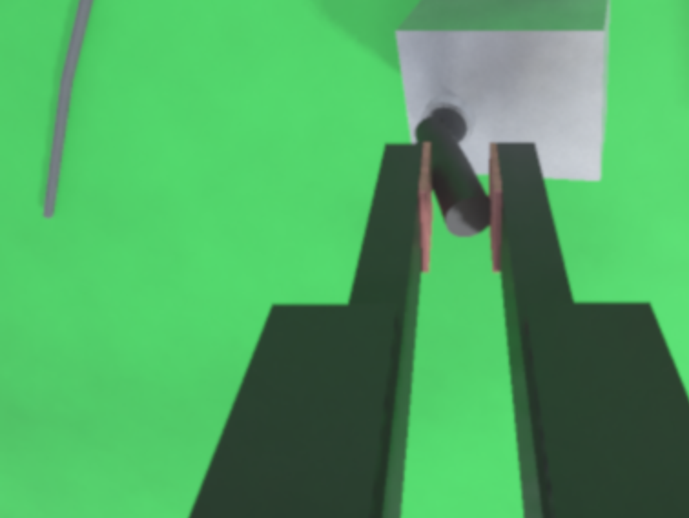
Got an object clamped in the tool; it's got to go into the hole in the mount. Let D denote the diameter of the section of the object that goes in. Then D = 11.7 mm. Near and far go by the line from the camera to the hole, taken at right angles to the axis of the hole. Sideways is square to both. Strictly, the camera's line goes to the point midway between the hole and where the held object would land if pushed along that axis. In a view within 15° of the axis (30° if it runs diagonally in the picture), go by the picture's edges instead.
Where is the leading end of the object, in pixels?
(430, 130)
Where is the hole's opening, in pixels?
(445, 126)
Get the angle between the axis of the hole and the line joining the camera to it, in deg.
33°
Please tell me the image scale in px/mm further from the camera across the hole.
2.9
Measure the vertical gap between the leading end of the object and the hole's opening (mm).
3.8 mm
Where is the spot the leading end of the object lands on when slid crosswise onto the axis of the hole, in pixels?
(442, 133)
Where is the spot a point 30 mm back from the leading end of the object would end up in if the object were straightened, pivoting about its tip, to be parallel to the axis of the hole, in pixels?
(399, 190)
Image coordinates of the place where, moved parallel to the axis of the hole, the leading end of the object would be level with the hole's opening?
(434, 124)
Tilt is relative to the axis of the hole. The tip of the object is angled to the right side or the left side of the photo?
It is angled to the left side.
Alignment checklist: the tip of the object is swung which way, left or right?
left
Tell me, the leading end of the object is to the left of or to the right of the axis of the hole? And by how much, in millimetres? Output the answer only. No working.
Left, 3.3 mm
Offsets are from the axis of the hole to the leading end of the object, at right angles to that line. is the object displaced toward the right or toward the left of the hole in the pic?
toward the left
